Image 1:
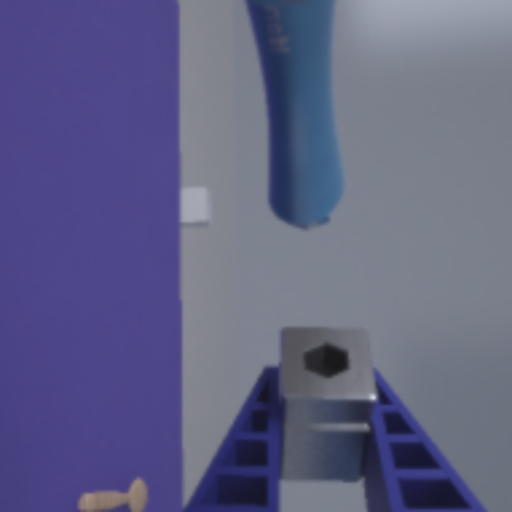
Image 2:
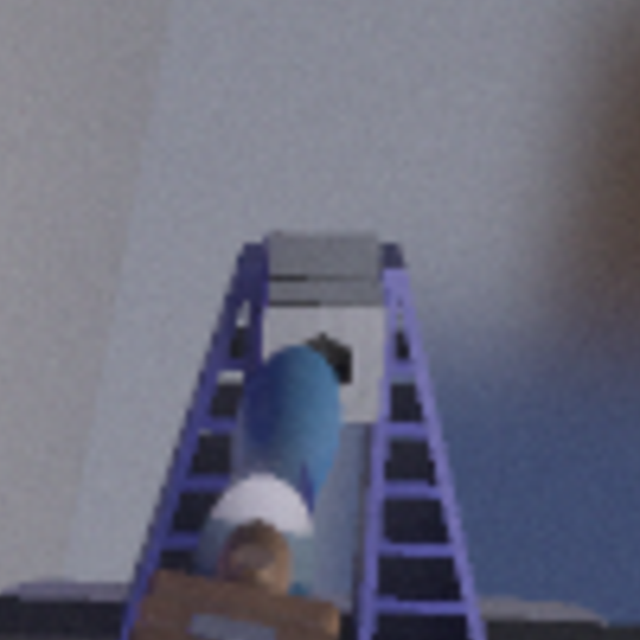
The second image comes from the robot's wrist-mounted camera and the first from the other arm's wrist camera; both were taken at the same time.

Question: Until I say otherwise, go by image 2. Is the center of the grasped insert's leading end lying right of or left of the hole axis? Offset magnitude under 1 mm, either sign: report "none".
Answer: Left
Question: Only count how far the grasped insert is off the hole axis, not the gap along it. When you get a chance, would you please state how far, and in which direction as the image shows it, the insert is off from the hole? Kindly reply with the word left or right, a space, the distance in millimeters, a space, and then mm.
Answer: left 3 mm
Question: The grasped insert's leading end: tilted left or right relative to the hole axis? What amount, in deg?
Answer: Right, 6.4°
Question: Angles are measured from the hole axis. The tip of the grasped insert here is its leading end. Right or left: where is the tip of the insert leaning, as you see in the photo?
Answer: right
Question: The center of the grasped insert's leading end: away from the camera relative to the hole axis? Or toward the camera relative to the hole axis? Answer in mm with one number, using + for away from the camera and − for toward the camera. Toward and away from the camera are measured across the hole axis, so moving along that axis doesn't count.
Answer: -6
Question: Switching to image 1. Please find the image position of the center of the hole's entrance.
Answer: [326, 359]
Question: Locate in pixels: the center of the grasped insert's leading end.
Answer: [308, 217]
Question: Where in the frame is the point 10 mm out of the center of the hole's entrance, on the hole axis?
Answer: [330, 313]
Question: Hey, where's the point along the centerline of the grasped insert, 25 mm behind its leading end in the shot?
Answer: [295, 41]
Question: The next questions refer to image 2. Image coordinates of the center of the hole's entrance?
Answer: [320, 365]
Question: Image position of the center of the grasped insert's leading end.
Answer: [292, 408]
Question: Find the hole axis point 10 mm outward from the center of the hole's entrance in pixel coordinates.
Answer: [322, 404]
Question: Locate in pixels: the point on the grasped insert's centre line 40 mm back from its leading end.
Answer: [241, 621]
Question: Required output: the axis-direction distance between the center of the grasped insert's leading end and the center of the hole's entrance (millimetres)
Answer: 23 mm
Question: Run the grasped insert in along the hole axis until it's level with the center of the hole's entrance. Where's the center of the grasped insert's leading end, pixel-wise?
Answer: [292, 317]
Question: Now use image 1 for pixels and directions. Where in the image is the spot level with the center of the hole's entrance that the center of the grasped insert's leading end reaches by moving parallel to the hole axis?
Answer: [302, 333]
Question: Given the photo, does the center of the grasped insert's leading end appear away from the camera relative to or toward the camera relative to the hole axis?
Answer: Away
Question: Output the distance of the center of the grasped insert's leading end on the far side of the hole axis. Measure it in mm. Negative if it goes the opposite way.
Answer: 6
